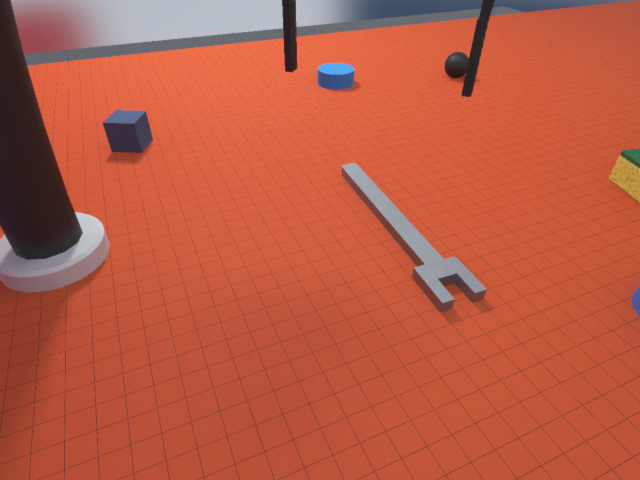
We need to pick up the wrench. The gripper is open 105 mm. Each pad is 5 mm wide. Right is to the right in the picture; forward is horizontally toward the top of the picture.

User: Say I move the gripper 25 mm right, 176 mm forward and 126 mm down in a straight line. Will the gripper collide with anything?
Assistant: No
